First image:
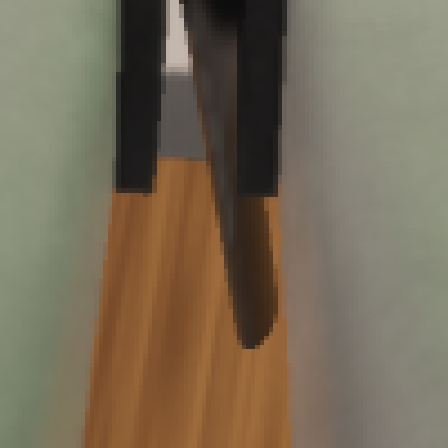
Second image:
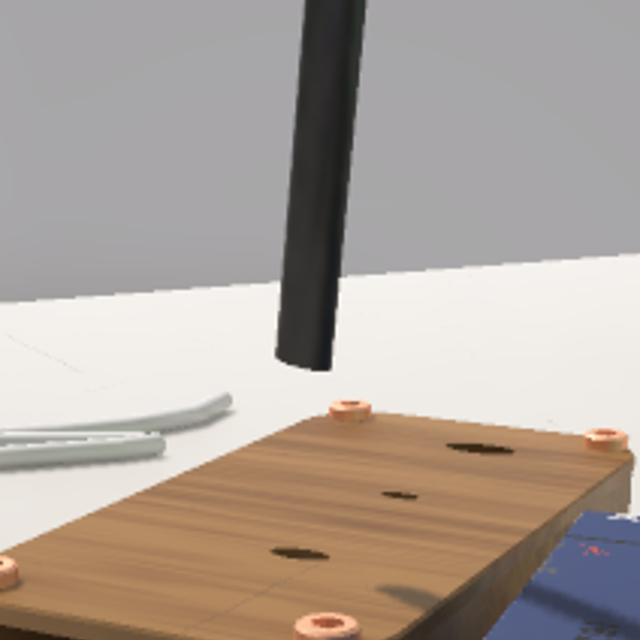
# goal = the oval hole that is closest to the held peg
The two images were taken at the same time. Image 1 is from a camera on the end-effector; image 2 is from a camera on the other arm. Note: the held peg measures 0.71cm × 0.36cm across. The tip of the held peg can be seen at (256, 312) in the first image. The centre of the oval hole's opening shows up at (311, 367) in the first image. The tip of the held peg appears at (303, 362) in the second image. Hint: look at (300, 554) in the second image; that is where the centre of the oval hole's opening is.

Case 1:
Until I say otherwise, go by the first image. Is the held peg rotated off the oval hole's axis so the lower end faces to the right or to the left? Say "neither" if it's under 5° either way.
Left

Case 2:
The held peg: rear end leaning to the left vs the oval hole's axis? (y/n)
No

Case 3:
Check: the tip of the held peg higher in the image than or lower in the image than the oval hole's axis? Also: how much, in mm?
Lower, 0.4 mm

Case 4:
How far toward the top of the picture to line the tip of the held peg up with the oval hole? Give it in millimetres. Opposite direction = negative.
+0.4

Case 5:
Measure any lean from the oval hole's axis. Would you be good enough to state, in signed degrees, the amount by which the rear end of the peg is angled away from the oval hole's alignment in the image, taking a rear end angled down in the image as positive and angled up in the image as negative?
-7°

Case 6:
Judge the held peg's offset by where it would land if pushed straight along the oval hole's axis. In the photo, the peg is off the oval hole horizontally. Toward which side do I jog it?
The right side
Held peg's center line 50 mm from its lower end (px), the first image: (216, 36)
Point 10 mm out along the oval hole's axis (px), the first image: (294, 341)
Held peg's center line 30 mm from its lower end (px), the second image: (326, 95)
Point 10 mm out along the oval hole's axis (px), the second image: (301, 468)
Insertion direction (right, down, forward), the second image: [-0.01, 0.97, 0.23]
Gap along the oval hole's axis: 21.8 mm
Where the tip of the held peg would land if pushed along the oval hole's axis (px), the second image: (300, 550)
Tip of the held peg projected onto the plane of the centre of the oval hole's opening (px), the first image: (296, 372)

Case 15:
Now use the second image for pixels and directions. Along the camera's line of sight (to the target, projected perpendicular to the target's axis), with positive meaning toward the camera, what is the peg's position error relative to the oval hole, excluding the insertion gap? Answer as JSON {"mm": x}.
{"mm": -1.5}

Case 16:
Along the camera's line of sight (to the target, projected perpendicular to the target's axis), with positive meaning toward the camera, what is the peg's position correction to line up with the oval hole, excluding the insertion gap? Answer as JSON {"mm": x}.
{"mm": 1.5}
